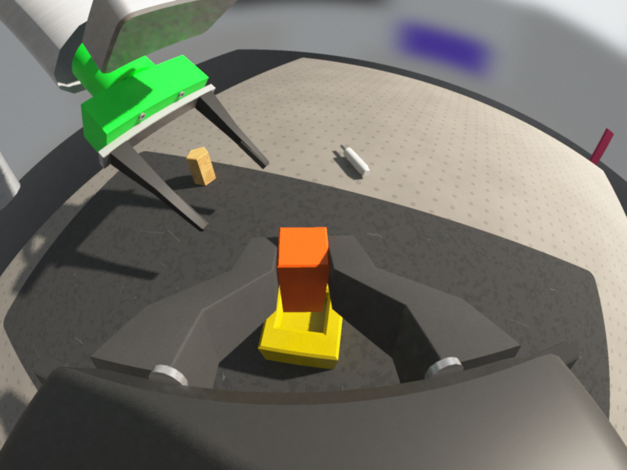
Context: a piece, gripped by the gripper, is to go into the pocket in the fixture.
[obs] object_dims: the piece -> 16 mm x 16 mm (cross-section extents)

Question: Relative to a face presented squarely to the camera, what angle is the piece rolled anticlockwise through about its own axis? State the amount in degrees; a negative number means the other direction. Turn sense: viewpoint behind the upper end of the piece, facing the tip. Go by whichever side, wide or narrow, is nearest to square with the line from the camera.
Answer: 2
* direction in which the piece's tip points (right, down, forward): [-0.03, 0.64, 0.77]
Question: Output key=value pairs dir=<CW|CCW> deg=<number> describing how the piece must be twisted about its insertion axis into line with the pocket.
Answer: dir=CW deg=10
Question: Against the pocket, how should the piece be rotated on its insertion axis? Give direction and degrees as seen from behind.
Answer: Clockwise 10°
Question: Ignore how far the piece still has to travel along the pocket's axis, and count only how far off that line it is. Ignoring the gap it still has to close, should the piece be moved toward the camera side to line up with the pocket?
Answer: No
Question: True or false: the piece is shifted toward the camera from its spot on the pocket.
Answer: True
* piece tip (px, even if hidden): (302, 295)
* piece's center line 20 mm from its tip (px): (302, 270)
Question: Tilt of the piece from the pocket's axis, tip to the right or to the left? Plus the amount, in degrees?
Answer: 2° left
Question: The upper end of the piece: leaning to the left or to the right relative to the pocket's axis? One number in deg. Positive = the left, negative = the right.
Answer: -2
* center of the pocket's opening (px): (303, 308)
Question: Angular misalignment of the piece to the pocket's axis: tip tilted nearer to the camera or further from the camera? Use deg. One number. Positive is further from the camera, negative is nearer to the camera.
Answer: -1
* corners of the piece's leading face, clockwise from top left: (285, 280), (319, 280), (320, 311), (284, 311)
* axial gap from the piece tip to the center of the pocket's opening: 26 mm
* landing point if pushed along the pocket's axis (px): (304, 317)
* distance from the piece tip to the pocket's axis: 5 mm
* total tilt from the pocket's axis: 3°
